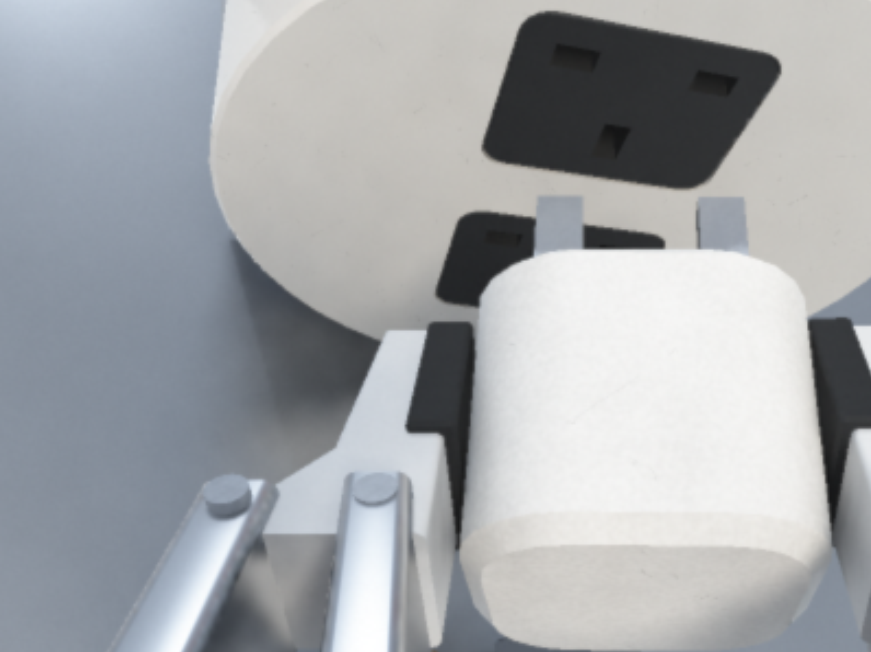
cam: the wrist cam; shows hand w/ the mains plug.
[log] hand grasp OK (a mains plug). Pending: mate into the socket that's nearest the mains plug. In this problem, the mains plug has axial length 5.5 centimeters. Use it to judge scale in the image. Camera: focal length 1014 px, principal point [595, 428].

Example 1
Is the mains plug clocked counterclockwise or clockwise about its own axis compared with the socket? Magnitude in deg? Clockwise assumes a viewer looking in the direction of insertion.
17 deg counterclockwise
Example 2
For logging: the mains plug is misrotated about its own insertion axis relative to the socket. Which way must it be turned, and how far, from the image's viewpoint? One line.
clockwise 17 degrees
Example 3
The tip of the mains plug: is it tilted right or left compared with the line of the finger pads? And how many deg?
1 deg right
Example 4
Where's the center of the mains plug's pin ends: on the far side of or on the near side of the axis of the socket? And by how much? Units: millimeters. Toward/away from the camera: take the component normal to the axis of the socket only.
1 mm to the near side
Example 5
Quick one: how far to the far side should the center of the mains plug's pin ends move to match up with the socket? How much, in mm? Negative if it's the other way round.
1
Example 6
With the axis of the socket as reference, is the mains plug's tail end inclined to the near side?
Yes
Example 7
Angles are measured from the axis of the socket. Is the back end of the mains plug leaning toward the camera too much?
Yes
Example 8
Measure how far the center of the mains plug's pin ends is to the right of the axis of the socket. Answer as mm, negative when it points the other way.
0
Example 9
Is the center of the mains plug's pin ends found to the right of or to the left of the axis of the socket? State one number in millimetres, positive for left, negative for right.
0
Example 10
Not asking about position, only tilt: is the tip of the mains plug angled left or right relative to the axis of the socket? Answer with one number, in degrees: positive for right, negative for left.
3
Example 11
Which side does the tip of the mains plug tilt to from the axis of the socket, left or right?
Right
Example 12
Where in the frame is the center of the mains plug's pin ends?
[637, 248]
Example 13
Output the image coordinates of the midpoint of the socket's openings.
[625, 112]
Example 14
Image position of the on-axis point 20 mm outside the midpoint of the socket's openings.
[632, 219]
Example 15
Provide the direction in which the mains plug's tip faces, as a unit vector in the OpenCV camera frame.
[0.01, -0.87, 0.49]
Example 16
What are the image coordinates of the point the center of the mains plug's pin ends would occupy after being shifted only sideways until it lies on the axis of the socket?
[635, 253]
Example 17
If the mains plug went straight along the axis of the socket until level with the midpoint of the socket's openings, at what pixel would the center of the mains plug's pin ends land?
[627, 106]
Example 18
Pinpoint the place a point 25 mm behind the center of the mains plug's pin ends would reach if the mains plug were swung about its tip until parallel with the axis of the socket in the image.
[649, 403]
